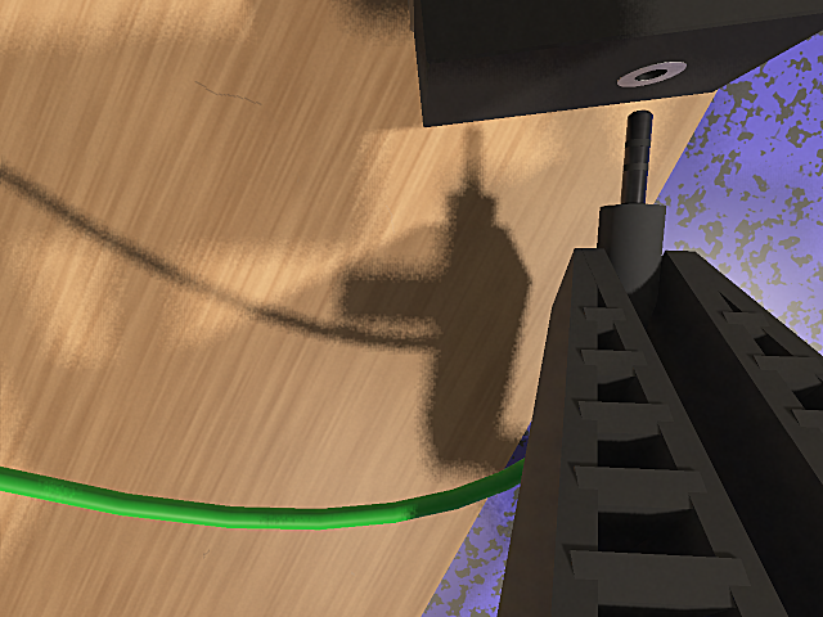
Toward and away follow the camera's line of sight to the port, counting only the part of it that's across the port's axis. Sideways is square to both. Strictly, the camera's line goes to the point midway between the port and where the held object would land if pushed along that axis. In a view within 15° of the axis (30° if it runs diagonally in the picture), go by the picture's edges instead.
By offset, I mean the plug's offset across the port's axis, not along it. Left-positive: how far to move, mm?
-1.6 mm

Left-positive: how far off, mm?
1.6 mm

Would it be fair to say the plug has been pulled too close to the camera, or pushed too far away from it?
pushed

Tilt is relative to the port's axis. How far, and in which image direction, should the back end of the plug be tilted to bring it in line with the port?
7° to the right
